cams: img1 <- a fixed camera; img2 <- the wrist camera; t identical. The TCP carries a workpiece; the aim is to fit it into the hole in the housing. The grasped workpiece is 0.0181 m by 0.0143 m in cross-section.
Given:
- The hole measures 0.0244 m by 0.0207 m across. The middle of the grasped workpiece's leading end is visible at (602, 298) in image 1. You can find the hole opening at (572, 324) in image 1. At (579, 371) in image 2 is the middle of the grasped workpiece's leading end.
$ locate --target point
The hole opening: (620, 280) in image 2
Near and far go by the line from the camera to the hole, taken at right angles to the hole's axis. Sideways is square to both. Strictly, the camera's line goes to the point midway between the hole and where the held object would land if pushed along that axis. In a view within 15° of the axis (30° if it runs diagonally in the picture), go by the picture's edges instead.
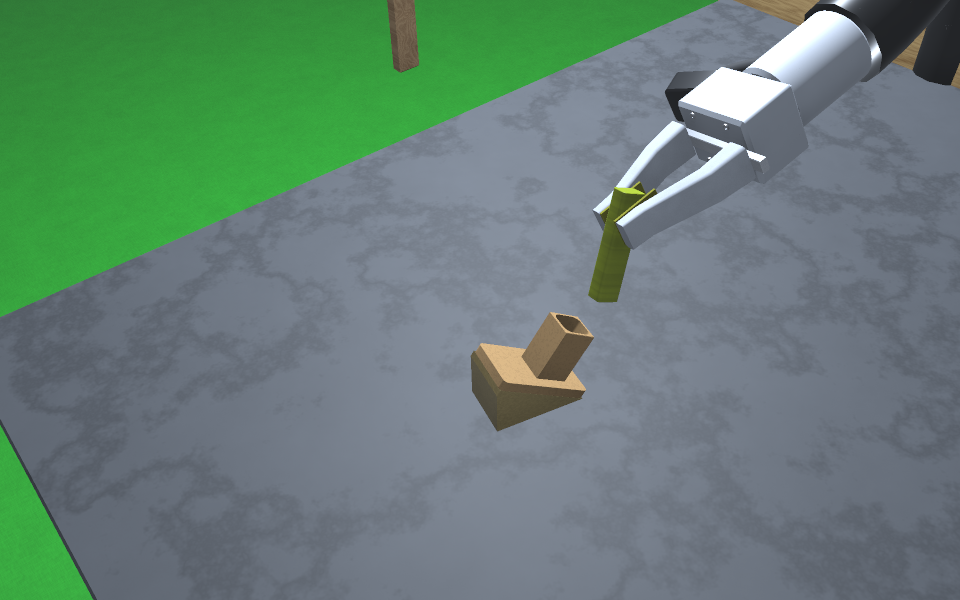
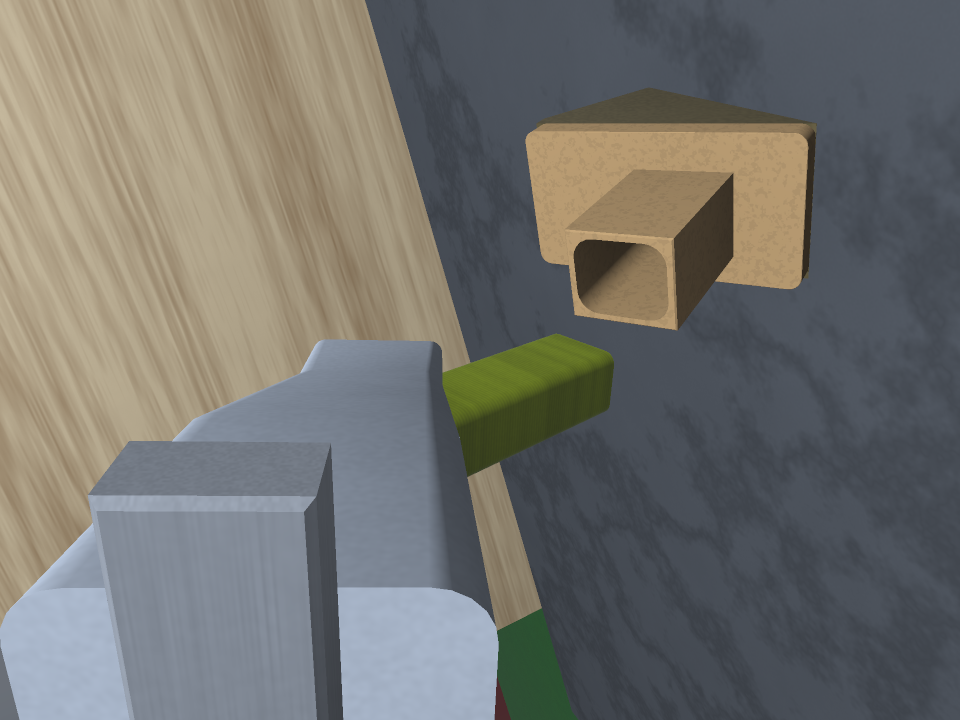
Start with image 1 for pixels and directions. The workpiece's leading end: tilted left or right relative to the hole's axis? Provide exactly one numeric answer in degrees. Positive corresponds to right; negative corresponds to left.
+18
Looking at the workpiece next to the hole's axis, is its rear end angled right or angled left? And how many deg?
Left, 18 degrees
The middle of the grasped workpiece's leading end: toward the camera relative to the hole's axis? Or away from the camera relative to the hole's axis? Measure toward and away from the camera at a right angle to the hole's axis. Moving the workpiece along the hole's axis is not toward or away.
Toward
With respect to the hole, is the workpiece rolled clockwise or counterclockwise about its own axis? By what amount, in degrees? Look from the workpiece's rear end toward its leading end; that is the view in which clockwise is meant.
Clockwise, 4 degrees
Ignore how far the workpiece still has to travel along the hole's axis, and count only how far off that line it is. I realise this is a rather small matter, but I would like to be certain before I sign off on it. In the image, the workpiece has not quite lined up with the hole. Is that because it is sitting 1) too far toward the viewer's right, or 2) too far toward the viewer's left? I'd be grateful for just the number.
1
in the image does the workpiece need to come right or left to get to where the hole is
left
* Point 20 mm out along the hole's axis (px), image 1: (586, 302)
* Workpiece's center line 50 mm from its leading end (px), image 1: (619, 231)
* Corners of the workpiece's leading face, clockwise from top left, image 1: (586, 294), (606, 294), (618, 302), (597, 302)
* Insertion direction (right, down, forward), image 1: [-0.46, 0.78, 0.41]
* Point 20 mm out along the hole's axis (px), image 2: (583, 319)
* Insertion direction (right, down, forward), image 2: [0.54, -0.51, 0.67]
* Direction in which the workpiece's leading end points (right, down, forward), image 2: [0.71, -0.25, 0.65]
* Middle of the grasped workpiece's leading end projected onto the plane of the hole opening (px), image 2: (634, 308)
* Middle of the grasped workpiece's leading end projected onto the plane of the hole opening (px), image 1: (580, 331)
